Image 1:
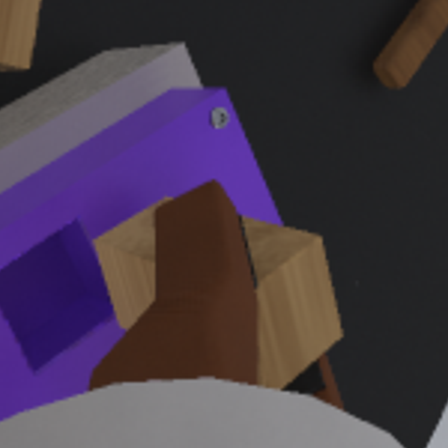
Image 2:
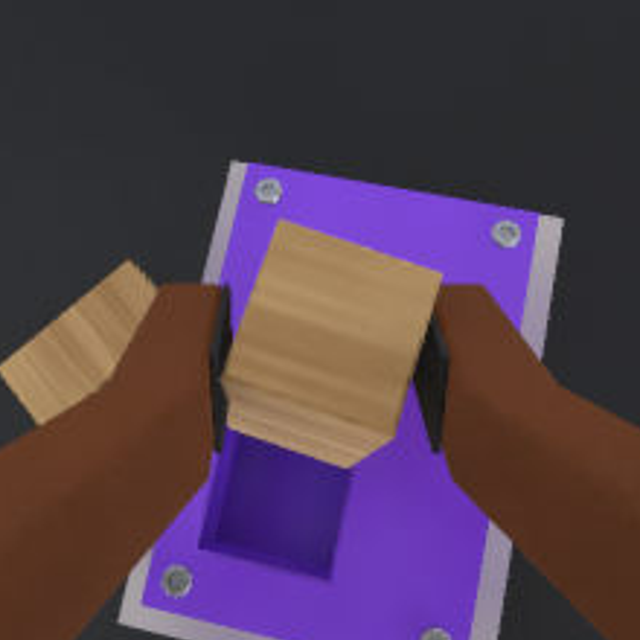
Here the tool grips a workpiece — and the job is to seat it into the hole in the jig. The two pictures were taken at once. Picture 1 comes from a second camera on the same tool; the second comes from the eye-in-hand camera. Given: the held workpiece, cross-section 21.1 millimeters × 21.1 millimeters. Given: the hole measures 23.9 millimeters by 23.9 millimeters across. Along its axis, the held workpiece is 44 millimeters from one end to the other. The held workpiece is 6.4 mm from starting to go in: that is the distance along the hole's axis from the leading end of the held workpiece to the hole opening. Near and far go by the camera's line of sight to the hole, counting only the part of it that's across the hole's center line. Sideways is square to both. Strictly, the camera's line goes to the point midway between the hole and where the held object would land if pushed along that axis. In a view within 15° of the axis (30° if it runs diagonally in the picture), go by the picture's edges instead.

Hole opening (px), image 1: (57, 295)
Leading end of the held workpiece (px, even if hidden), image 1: (141, 259)
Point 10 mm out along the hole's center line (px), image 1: (77, 305)
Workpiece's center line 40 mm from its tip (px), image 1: (279, 310)
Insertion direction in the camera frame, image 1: [-0.48, 0.01, 0.87]
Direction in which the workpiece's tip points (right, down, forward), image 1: [-0.60, -0.06, 0.80]
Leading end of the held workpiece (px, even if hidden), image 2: (306, 390)
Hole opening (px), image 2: (277, 495)
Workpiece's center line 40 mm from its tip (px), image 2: (331, 332)
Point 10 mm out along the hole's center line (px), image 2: (271, 496)
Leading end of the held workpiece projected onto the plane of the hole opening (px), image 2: (308, 394)
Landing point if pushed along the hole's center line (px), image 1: (127, 254)

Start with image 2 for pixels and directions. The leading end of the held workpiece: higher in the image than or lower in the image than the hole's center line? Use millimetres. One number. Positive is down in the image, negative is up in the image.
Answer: -17.9

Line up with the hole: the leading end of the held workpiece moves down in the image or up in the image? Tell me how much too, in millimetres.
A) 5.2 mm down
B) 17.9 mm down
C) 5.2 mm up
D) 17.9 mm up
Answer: B

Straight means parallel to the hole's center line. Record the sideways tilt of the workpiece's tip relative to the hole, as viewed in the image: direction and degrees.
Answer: Left, 7.8°

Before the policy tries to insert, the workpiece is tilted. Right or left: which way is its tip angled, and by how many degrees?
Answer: Left, 7.8 degrees

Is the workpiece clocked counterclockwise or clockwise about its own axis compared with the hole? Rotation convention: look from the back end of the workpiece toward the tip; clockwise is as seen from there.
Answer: Clockwise

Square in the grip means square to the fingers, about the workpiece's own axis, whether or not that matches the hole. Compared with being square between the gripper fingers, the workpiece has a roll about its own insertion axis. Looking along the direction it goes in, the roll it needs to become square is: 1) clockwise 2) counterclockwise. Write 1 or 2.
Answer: 2

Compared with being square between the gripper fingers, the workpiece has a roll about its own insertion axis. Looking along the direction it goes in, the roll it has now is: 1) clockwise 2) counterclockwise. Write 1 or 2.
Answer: 1

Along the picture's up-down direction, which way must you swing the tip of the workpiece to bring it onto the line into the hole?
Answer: Upward

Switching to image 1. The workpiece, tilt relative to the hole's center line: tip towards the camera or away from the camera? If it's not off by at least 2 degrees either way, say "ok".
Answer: Towards
